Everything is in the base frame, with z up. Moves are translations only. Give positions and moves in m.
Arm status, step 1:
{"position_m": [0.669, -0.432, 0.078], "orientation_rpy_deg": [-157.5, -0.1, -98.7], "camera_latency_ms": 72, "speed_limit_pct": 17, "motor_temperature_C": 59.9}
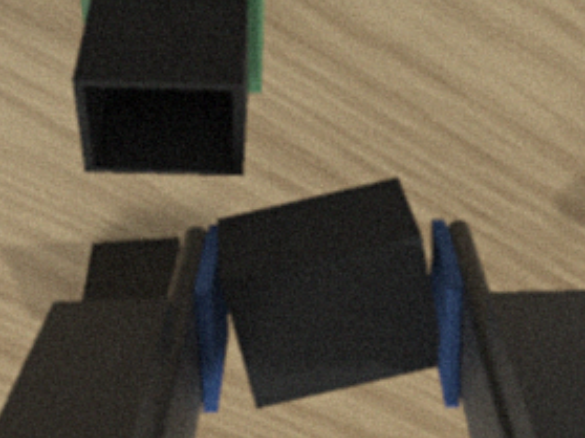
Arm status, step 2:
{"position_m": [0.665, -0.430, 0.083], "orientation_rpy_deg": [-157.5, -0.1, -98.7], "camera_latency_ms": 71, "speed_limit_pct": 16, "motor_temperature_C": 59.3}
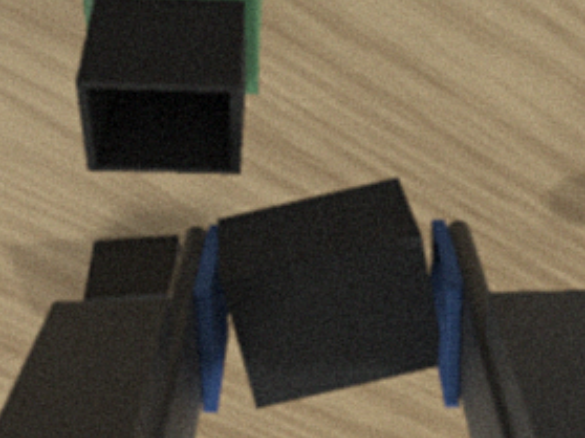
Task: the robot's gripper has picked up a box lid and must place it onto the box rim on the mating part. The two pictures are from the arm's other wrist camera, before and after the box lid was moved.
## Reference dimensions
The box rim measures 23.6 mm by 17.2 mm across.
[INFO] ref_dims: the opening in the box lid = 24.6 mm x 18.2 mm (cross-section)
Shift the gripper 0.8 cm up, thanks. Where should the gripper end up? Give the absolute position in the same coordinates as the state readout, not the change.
[0.665, -0.430, 0.091]
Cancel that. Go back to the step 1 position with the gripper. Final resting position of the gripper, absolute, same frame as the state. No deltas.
[0.669, -0.432, 0.078]
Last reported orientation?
[-157.5, -0.1, -98.7]
